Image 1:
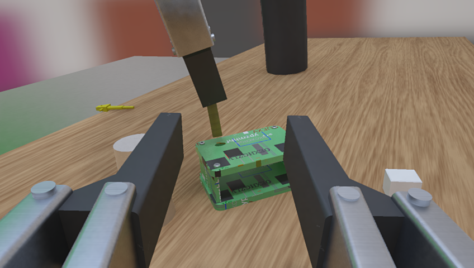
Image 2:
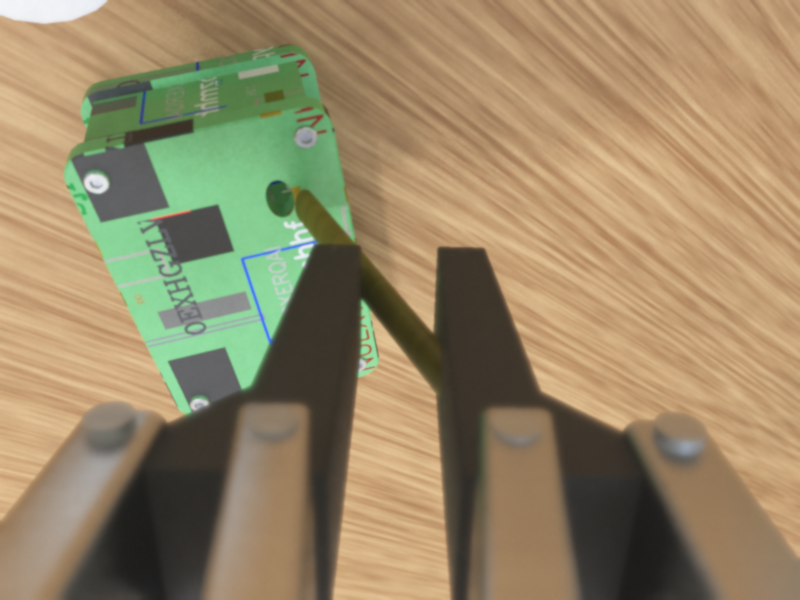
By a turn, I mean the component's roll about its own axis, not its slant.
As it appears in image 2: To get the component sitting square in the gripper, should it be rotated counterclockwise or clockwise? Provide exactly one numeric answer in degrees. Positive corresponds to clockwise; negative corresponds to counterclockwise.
4
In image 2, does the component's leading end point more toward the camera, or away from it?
Away
